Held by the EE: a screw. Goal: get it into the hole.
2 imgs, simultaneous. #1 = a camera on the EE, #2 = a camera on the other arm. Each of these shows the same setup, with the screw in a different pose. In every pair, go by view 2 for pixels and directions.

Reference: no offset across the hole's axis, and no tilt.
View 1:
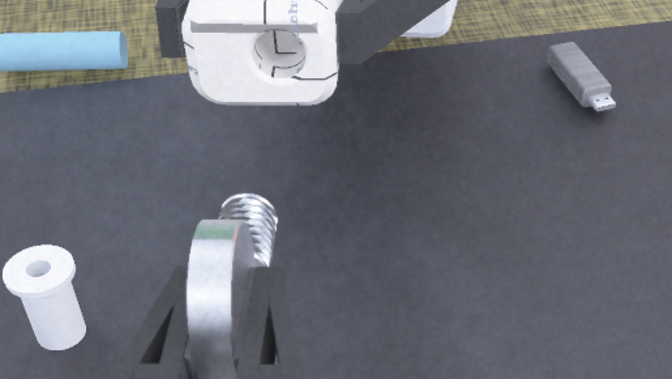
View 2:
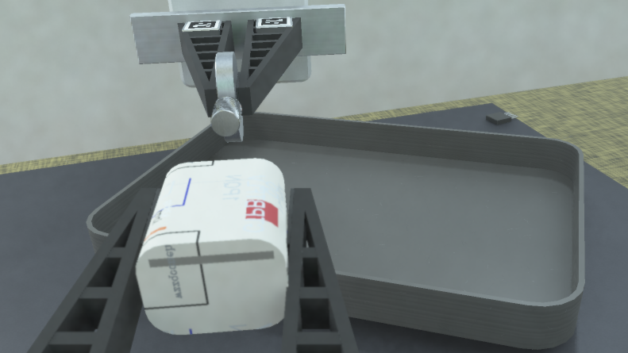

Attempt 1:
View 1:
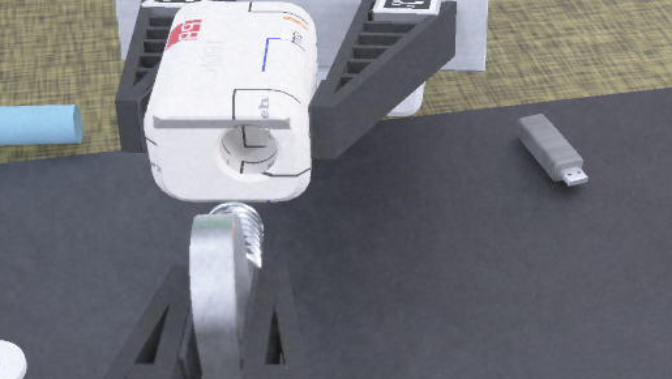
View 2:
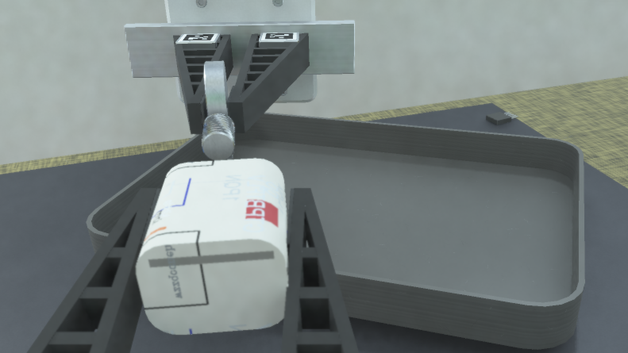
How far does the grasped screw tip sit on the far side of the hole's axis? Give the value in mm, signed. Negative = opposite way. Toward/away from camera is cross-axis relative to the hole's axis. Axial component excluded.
-2
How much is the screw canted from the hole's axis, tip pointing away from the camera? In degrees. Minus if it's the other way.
3
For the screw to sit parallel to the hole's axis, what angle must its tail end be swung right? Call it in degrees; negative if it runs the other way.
4
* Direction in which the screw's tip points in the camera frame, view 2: [0.15, 0.57, -0.81]

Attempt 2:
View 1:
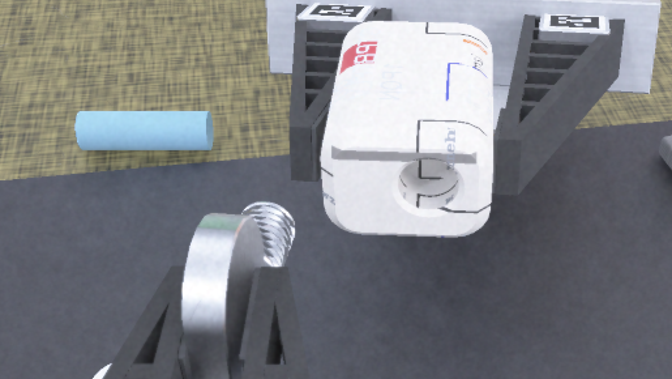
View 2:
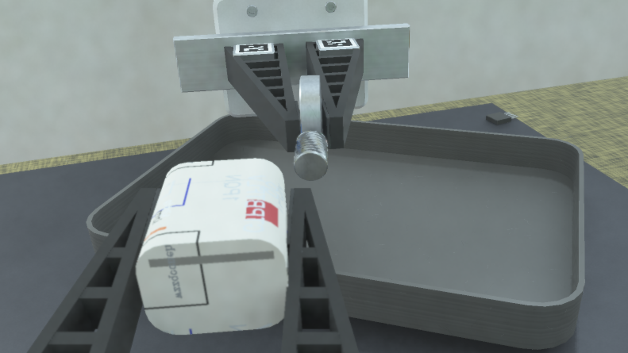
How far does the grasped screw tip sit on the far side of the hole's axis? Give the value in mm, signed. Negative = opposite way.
-4
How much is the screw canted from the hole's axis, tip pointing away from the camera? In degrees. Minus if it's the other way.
4
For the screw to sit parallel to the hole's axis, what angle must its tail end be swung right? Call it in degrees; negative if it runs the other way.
-4
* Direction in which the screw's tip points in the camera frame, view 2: [0.02, 0.58, -0.82]

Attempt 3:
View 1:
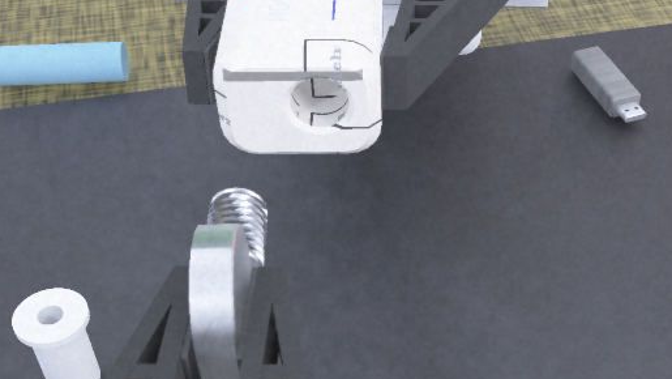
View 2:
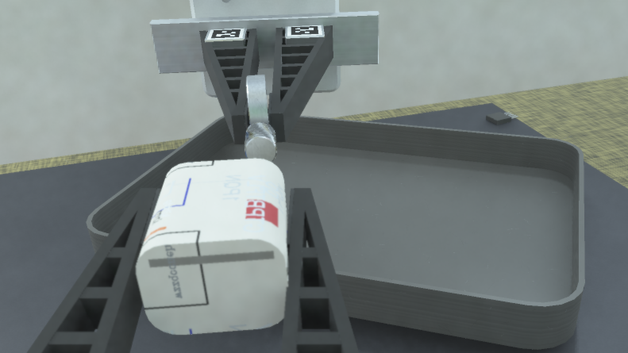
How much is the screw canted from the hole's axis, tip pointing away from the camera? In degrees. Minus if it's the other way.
-3
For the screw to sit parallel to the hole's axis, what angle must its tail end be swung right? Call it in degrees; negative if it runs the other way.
1
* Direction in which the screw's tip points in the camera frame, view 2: [0.12, 0.48, -0.87]
